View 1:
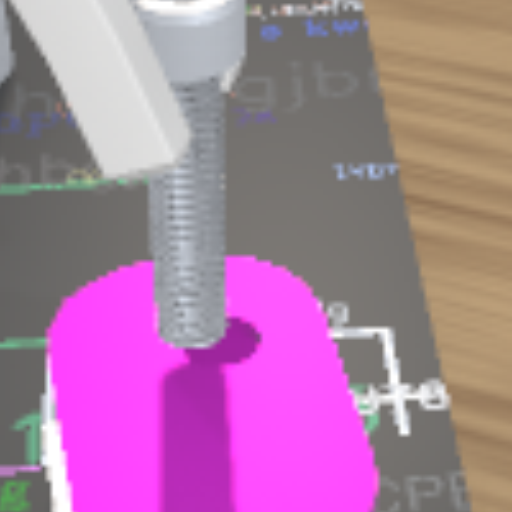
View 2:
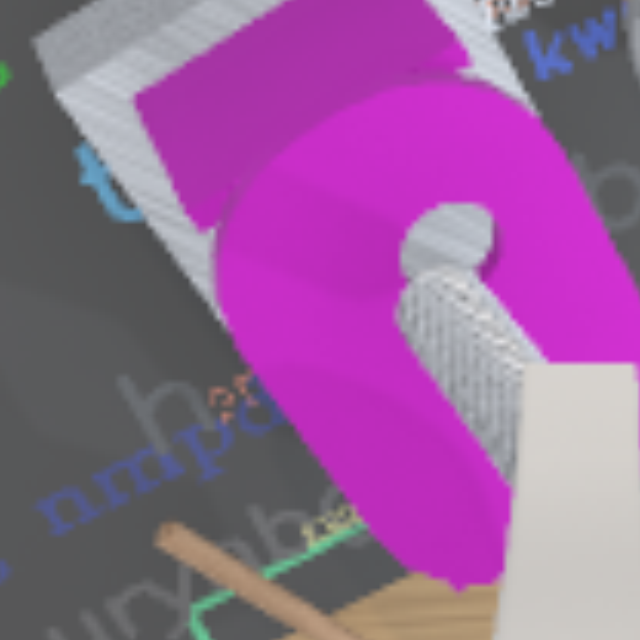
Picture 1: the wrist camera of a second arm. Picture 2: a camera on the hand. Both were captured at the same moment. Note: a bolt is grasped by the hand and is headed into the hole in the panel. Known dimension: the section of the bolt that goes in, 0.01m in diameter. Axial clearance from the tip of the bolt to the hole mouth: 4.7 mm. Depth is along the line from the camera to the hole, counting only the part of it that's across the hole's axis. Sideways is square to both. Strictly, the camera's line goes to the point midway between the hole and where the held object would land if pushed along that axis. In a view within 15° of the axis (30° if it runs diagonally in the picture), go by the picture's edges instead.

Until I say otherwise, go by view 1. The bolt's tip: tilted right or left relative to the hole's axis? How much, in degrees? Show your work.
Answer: Tip at (191, 327)
50 mm back along its center line: (180, 7)
If it were straight, that would be at (159, 4)
The difference has a component of 20.7 px right
At about 8.45 px/mm, that's 20.7 / 8.45 = 2.4 mm
Its rear end leans asin(2.4 / 50) = 3° that way, so its tip points left
So: 3° left
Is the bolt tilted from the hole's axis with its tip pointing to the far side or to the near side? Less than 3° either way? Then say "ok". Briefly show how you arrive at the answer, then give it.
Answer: If it were straight, the bolt would be seen about 51° from end-on
It's seen about 49° from end-on
Its rear end leans 51 - 49 = 2° to the near side, so its tip points to the far side
So: ok
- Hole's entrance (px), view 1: (221, 341)
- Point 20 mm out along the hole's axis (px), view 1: (211, 225)
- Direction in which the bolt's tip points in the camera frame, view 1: [-0.02, 0.75, 0.66]
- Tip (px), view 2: (440, 305)
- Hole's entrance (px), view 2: (452, 251)
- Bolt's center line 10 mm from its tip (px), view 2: (476, 353)
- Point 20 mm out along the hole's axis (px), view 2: (517, 346)
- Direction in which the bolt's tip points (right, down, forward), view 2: [-0.40, -0.53, 0.75]
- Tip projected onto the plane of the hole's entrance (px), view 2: (426, 284)
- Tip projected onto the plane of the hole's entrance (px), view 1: (194, 353)
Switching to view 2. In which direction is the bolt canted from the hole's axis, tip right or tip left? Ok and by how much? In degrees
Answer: 3° left
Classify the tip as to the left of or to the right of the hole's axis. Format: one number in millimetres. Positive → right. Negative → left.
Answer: -4.2
